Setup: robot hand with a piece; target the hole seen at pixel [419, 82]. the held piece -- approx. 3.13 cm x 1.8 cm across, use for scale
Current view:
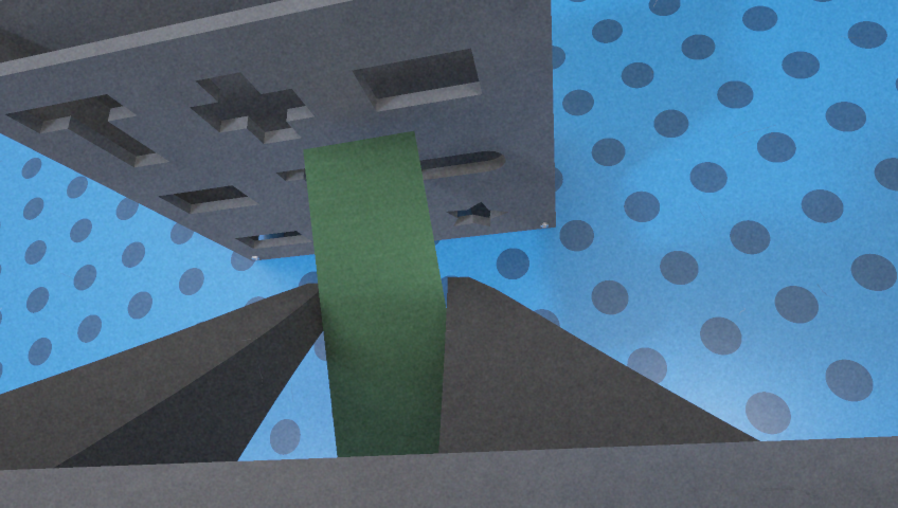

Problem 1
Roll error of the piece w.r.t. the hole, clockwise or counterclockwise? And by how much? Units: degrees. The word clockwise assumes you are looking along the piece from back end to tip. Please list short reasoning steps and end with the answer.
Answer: Across its tip, its midline runs from [312, 163] to [417, 146]
Matched to the hole, that would run from [316, 168] to [415, 141]
So it's rolled about 11° clockwise
=> Clockwise, 11°
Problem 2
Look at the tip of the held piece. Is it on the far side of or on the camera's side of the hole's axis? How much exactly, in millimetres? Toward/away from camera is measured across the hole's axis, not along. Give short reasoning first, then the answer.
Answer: Tip at [364, 154], hole at [419, 82]
Gap along the axis ≈ 12.9 mm
Pushed straight in, it lands at [365, 117]
Its miss has a component of 36.9 px away from the camera
Scale that way ≈ 2.15 px/mm
Offset = 36.9 / 2.15 = 17.2 mm
=> Far side, 17.2 mm
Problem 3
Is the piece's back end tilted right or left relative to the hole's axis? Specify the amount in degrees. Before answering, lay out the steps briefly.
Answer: Tip at [364, 154]
50 mm back along its center line: [389, 321]
If it were straight, that would be at [361, 322]
The difference has a component of 28.1 px right
At about 3.81 px/mm, that's 28.1 / 3.81 = 7.4 mm
Its back end leans asin(7.4 / 50) = 9° that way, so its tip points left
=> Right, 9°
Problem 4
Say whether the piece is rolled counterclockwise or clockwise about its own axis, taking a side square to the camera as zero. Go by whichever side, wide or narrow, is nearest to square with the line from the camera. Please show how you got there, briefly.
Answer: Across its tip, its midline runs from [312, 163] to [417, 146]
Square to the camera, that would run from [311, 161] to [417, 148]
So it's rolled about 7° counterclockwise
=> Counterclockwise
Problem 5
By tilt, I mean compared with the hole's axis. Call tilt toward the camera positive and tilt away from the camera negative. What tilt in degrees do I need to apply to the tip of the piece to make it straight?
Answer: -3°
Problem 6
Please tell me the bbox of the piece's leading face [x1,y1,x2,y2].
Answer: [303, 130, 419, 176]
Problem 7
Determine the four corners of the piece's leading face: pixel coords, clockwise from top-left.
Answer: [303, 149], [414, 130], [419, 159], [320, 176]
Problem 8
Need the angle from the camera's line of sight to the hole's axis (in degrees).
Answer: 51°
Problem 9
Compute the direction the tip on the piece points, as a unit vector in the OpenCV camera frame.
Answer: [-0.18, -0.95, 0.26]
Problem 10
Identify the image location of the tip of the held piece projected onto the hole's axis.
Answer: [420, 123]
